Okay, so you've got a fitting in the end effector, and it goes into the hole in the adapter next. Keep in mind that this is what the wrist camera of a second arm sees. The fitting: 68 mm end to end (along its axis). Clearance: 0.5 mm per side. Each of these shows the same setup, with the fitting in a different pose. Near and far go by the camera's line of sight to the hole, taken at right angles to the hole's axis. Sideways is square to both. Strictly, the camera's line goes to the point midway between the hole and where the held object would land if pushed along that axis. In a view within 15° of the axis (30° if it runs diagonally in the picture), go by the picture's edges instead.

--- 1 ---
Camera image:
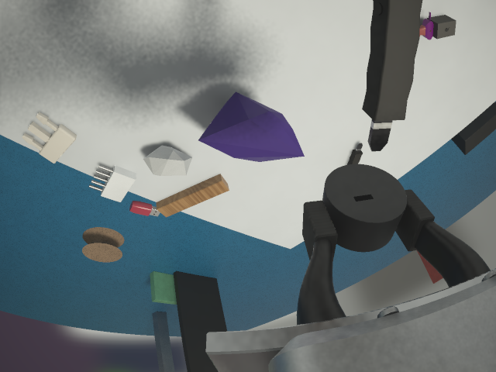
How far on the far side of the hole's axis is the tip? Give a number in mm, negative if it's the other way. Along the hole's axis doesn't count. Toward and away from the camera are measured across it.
0

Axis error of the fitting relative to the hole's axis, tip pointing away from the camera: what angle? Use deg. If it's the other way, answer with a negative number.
0

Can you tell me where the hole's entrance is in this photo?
(363, 197)

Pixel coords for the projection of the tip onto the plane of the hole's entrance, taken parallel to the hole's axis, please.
(363, 197)

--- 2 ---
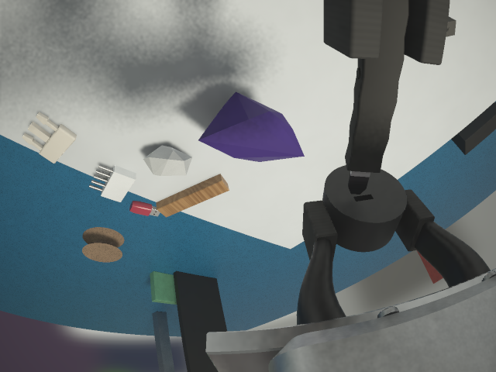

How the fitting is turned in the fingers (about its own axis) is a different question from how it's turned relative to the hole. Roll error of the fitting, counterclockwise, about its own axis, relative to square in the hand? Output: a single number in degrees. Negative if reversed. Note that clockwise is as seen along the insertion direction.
-16

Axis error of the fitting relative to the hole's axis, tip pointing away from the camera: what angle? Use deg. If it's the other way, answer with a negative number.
0

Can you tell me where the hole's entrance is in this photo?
(363, 197)

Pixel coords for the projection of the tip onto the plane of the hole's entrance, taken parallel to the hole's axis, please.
(354, 198)

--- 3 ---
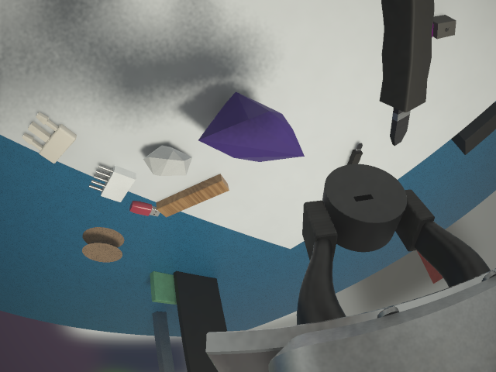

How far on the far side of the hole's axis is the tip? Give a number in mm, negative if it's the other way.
-7

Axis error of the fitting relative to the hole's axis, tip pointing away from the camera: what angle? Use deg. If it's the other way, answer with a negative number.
+4

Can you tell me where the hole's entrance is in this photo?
(363, 197)

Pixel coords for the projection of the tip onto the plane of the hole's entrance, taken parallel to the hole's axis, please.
(374, 215)

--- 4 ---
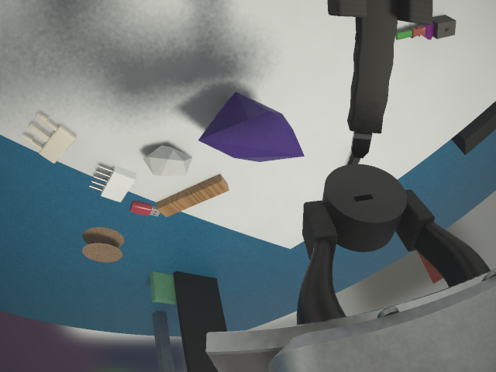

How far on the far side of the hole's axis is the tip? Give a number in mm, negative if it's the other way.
+9

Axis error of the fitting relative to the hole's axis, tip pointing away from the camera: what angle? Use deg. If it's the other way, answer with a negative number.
0

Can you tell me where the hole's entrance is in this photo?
(363, 197)

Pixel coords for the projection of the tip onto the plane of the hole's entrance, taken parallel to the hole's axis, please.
(353, 179)
